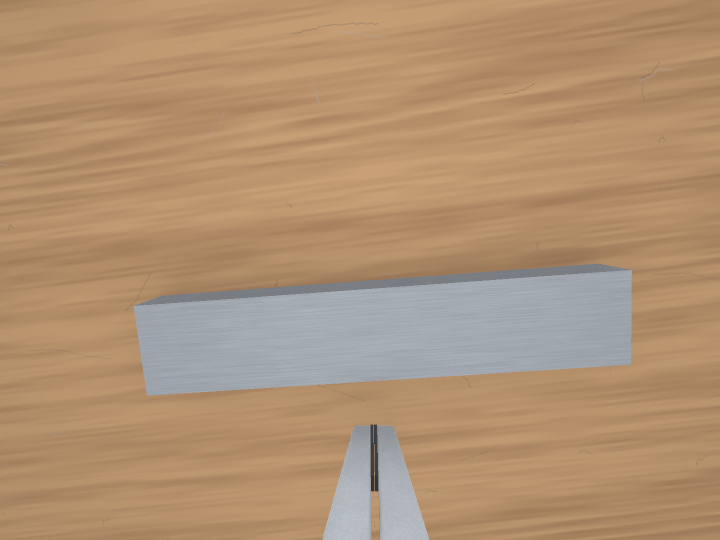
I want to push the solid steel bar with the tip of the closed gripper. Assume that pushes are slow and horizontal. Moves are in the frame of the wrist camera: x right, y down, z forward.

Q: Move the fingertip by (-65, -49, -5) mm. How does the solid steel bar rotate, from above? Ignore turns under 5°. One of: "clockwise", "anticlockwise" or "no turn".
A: clockwise
